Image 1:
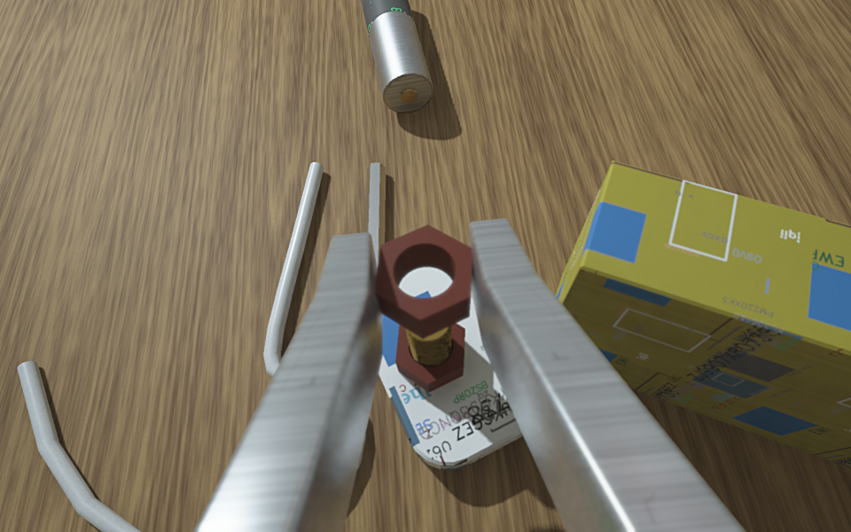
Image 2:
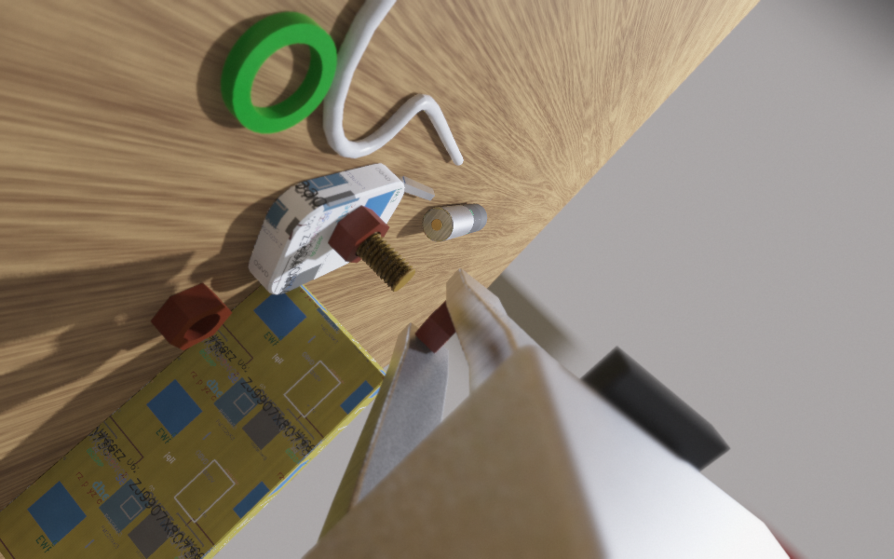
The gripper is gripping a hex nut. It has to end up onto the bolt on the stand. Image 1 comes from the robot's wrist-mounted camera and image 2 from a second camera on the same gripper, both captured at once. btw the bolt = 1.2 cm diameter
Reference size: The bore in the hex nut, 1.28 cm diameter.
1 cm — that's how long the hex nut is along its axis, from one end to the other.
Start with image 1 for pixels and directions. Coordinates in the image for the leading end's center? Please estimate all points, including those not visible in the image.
(426, 292)
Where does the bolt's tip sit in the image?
(428, 319)
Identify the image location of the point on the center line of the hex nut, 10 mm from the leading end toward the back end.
(424, 270)
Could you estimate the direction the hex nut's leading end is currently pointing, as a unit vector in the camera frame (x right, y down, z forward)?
[0.05, 0.49, 0.87]
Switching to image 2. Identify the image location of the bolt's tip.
(404, 281)
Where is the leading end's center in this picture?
(435, 313)
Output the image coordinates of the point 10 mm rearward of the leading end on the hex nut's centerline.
(454, 332)
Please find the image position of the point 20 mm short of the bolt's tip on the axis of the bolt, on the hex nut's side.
(442, 319)
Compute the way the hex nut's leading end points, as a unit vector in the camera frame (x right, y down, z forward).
[-0.71, -0.69, 0.10]
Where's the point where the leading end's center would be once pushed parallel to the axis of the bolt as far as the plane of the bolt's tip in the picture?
(404, 281)
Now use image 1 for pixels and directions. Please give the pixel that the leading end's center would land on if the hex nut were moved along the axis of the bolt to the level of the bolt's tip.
(429, 319)
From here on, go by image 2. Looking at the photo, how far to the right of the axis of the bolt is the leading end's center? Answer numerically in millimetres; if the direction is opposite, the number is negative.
-0.3
